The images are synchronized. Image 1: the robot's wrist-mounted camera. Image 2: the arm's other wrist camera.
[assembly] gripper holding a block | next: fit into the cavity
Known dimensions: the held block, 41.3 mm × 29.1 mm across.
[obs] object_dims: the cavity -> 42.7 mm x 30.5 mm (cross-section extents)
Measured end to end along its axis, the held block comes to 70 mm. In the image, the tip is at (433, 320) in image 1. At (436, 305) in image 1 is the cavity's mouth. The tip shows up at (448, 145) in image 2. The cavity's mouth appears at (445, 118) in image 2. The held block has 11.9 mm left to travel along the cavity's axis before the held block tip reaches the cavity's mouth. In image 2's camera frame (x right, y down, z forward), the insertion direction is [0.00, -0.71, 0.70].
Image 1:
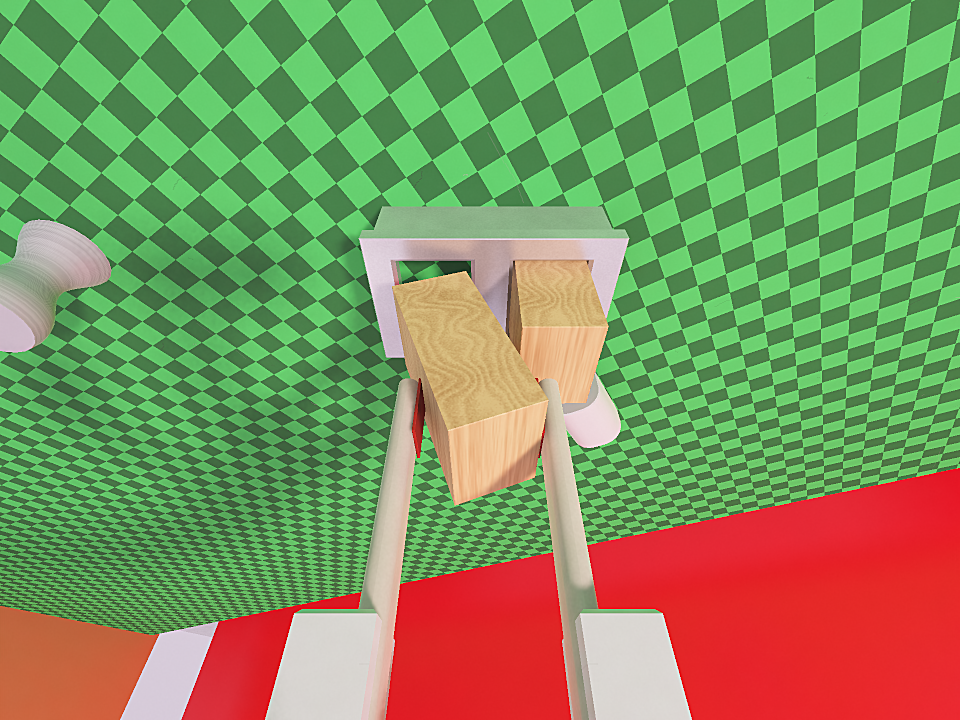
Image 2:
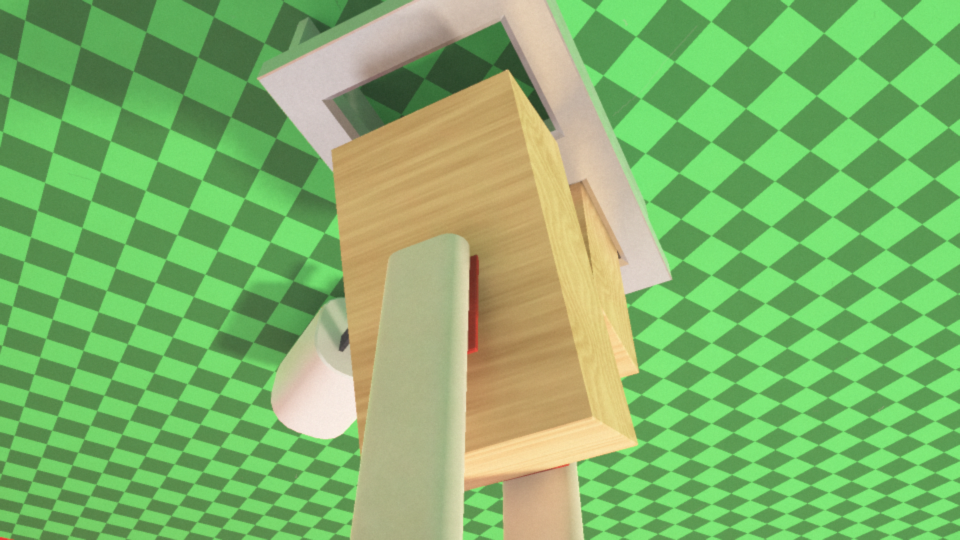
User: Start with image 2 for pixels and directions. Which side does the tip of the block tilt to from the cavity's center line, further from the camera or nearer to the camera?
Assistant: nearer

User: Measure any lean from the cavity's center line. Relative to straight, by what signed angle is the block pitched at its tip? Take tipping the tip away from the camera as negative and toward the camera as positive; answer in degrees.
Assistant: +17°

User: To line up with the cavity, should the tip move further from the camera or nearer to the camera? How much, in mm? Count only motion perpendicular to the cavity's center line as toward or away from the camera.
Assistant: further, 1.0 mm

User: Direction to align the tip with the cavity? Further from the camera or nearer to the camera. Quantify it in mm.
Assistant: further, 1.0 mm

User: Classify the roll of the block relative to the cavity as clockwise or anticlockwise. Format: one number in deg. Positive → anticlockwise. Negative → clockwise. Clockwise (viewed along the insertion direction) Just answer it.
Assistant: 0

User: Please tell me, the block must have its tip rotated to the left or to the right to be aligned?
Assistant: To the right.

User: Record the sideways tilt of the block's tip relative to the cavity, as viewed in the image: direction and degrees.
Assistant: Left, 12°
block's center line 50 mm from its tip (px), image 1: (475, 408)
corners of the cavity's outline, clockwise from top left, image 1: (394, 263), (471, 262), (472, 341), (407, 341)
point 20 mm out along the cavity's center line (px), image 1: (433, 336)
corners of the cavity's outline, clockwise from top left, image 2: (331, 102), (500, 24), (556, 133), (401, 196)
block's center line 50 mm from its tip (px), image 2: (487, 358)
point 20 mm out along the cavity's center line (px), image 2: (442, 171)
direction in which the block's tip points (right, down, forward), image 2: [-0.17, -0.88, 0.44]
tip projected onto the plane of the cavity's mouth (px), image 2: (450, 115)
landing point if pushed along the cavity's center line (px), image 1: (435, 302)

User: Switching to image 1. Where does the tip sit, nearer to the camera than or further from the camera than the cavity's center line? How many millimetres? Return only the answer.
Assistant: nearer, 1.3 mm

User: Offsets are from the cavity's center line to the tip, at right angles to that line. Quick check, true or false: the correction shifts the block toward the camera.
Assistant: False
